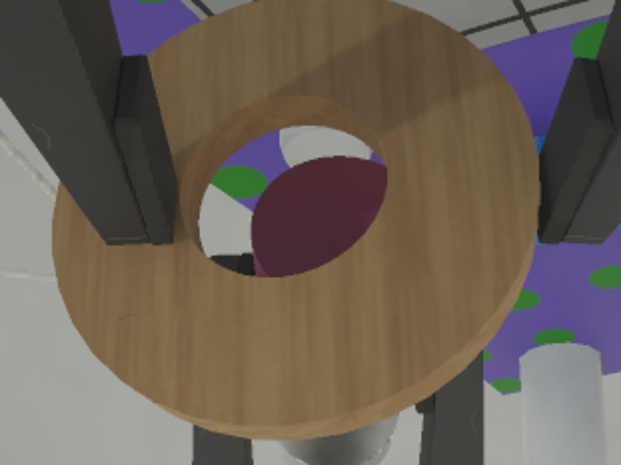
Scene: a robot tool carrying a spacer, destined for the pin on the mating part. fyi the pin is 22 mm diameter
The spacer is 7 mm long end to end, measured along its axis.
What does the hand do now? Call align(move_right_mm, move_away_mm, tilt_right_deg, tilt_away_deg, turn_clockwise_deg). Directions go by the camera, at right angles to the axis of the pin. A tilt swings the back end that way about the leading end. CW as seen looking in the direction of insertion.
align(5.4, 1.3, 12, 5, 0)
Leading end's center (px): (294, 209)
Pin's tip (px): (341, 227)
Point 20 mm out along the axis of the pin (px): (345, 125)
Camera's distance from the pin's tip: 10.8 cm
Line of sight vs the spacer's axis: 31.0 degrees
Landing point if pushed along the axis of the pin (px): (296, 236)
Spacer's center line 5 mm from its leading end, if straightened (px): (293, 184)
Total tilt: 12.6 degrees
